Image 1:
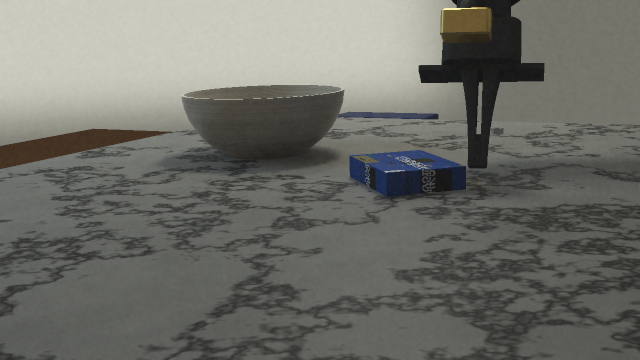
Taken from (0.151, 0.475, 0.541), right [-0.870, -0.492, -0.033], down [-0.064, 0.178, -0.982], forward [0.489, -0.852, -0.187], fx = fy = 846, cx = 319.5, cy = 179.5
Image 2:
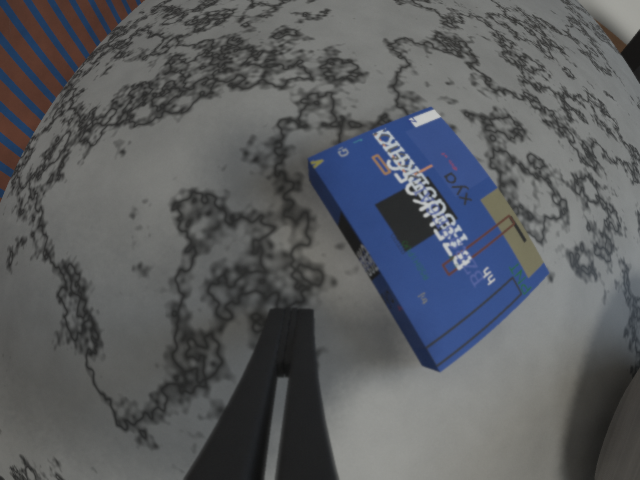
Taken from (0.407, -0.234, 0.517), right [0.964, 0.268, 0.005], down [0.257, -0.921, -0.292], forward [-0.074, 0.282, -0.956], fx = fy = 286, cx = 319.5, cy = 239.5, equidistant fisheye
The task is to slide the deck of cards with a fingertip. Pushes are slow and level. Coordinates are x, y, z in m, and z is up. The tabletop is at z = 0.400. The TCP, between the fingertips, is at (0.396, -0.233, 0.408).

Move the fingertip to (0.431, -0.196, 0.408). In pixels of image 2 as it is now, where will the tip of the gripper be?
(399, 249)

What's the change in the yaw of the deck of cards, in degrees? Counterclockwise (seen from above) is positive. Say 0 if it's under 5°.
0

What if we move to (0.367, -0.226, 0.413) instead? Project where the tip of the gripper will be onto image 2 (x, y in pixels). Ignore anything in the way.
(223, 273)

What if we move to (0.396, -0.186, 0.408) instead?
(324, 204)
